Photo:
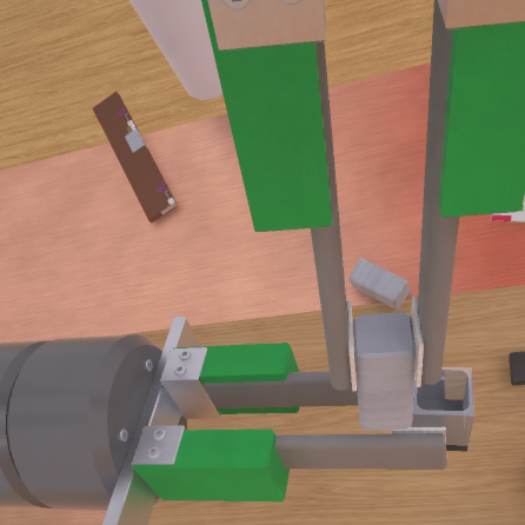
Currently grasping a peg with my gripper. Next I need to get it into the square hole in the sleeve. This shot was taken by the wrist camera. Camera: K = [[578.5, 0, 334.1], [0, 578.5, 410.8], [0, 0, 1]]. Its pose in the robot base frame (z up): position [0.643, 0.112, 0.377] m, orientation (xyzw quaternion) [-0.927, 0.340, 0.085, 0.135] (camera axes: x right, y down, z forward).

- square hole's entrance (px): (442, 389)
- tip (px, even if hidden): (384, 410)
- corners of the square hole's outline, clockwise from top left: (417, 369), (468, 370), (469, 411), (416, 409)
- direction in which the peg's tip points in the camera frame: [0.08, 0.60, 0.79]
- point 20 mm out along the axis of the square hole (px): (447, 352)
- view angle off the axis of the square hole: 37°
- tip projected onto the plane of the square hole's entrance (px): (384, 412)
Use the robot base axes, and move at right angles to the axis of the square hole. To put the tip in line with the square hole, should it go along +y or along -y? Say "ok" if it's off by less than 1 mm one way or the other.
-y
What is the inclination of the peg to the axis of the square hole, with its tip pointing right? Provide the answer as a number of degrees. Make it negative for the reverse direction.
0
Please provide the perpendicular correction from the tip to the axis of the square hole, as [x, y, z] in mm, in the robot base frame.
[20.7, -5.5, -7.0]
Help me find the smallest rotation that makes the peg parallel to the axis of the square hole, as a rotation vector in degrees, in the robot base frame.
[2, -1, 0]
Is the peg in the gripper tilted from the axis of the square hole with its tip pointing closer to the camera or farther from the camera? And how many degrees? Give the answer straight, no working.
2° closer
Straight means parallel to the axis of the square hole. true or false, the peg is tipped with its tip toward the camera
true
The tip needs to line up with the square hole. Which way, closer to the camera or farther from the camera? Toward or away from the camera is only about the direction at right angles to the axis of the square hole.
farther
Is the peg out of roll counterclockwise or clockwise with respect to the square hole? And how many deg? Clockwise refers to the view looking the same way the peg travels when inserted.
7° counterclockwise
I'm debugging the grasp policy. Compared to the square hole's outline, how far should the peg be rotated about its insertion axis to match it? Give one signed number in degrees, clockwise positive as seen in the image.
7°
